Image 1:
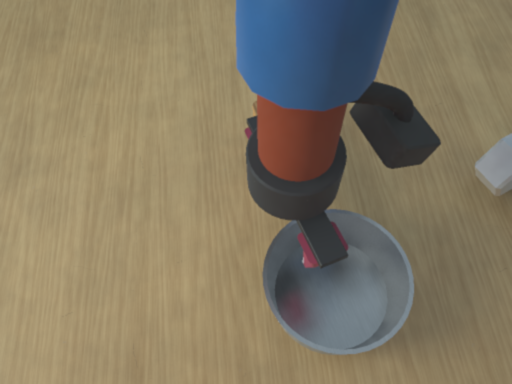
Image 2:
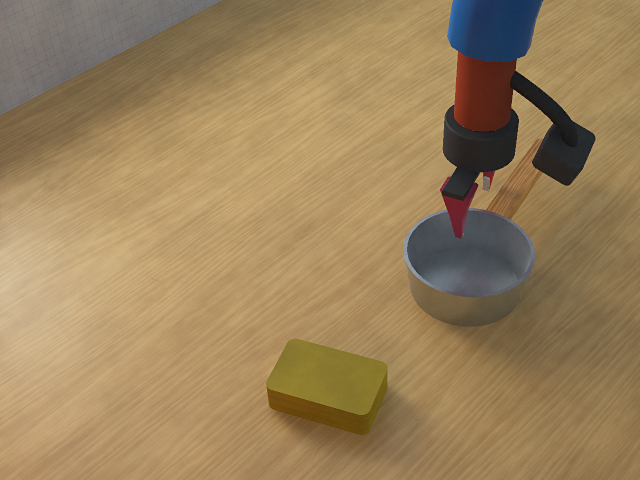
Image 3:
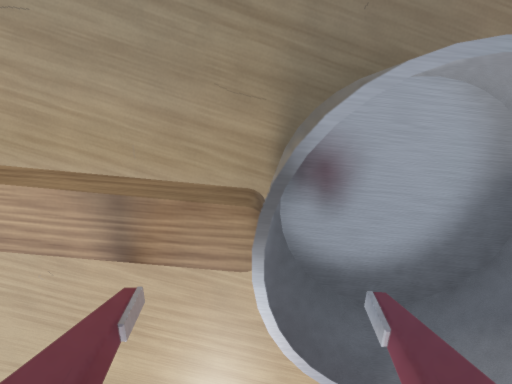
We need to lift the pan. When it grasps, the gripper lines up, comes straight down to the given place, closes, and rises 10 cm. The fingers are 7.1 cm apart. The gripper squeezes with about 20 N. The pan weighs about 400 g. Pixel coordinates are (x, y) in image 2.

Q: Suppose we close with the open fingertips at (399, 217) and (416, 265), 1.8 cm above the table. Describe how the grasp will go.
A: It swings in the fingers, since they grip too far from its center of mass.
